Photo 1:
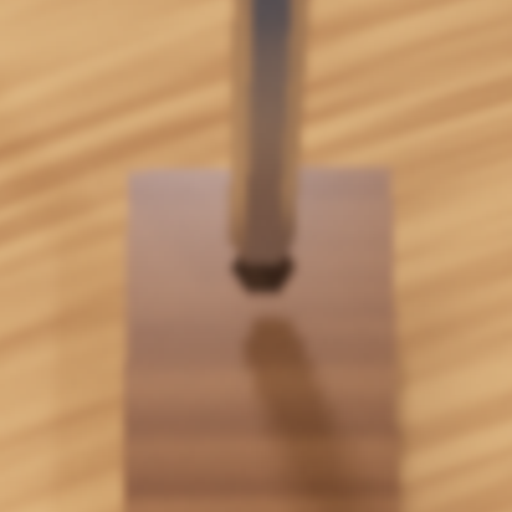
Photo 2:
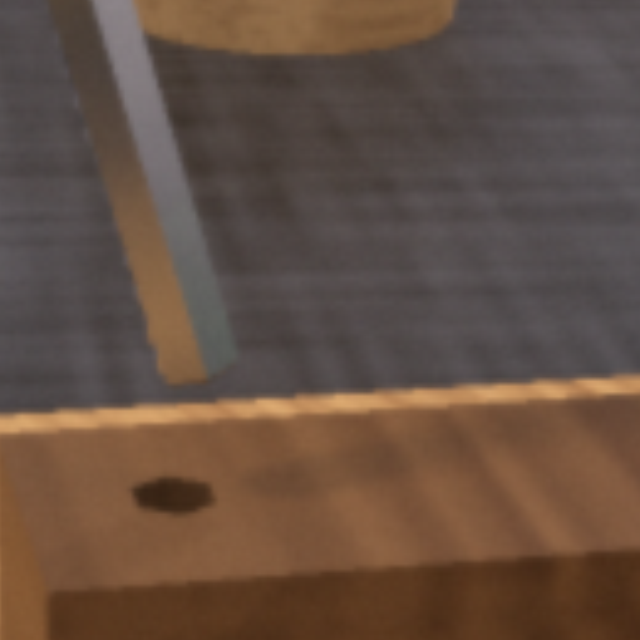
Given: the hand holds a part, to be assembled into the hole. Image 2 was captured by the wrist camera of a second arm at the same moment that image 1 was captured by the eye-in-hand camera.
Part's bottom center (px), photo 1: (261,244)
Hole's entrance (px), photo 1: (263,267)
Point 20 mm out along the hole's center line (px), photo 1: (257,165)
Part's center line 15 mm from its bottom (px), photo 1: (266,116)
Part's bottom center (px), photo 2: (200,369)
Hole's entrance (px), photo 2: (173,495)
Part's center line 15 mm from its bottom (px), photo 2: (131,143)
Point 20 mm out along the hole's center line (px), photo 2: (180,189)
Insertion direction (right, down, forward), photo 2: [-0.01, 0.90, 0.43]
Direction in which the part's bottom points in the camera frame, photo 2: [0.28, 0.86, 0.42]
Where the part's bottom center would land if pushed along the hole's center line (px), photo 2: (197,493)
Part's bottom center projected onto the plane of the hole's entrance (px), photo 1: (264,283)
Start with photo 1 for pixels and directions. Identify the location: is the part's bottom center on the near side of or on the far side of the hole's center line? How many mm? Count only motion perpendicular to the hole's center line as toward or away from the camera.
1.5 mm to the near side
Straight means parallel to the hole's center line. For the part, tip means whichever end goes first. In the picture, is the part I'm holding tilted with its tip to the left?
Yes
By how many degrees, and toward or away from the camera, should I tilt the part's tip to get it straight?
17 degrees, away from the camera.
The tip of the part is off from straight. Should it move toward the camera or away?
away
